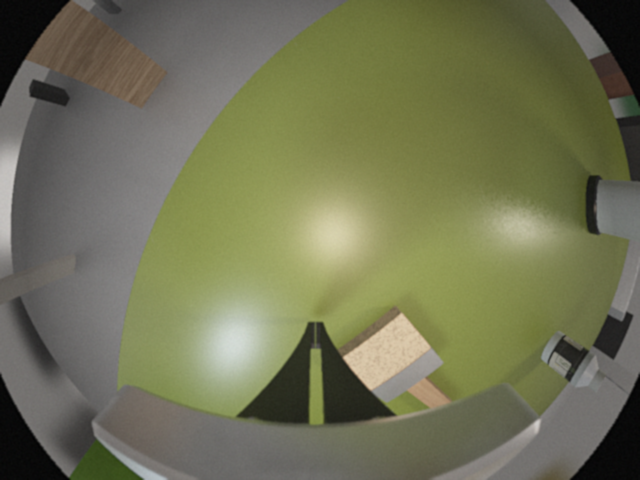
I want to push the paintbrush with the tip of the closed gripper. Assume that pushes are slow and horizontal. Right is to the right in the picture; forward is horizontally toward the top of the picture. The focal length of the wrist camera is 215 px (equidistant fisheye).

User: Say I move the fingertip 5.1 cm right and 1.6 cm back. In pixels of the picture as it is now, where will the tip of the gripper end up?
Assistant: (388, 339)

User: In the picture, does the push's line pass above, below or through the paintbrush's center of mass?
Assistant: Above it

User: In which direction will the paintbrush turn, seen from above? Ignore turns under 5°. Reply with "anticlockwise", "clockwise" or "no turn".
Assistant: clockwise
